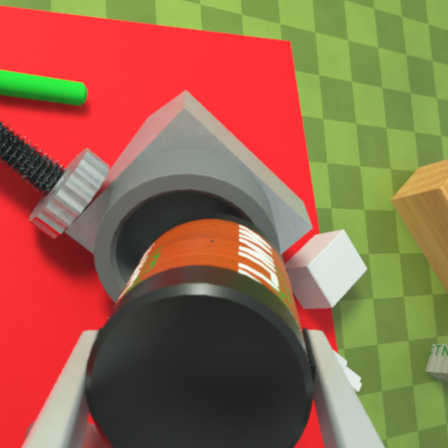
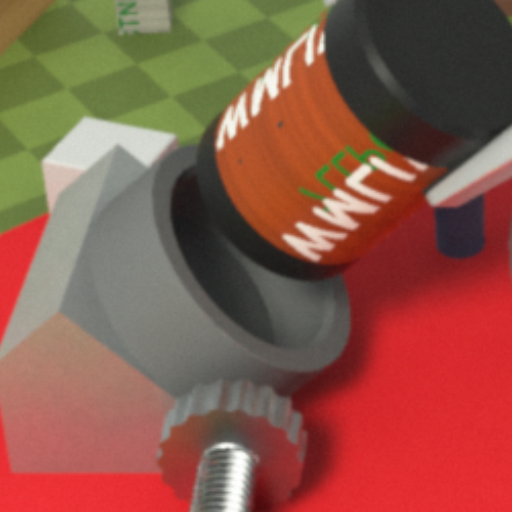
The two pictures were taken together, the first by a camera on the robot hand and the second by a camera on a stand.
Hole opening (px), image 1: (186, 259)
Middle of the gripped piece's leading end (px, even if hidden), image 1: (213, 284)
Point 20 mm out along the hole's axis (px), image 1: (185, 287)
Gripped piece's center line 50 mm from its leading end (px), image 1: (204, 340)
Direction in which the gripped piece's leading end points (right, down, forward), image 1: [0.07, -0.26, 0.96]
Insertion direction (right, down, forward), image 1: [0.01, -0.48, 0.87]
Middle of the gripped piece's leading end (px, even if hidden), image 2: (280, 194)
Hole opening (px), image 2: (254, 254)
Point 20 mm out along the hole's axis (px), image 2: (303, 215)
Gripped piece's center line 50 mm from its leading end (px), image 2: (381, 103)
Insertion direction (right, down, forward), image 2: [-0.73, 0.59, 0.33]
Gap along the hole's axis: 15.2 mm
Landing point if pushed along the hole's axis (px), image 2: (244, 223)
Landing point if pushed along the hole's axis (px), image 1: (212, 263)
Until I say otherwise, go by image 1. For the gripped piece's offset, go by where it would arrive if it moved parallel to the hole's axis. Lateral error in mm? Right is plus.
10.3 mm
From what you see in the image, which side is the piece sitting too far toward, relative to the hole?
The right
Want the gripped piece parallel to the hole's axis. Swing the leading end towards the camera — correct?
Yes
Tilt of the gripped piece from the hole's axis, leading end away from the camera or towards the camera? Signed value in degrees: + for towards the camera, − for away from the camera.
-14
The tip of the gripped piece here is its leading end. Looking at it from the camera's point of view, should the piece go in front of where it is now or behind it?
front
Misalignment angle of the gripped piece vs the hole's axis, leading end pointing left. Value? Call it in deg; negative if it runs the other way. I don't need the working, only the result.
-4
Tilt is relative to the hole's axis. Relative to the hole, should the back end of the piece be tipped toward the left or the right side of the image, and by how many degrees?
Toward the right side, 4 degrees
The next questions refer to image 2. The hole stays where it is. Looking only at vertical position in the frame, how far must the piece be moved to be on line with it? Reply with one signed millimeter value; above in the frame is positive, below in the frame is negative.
-8.6 mm
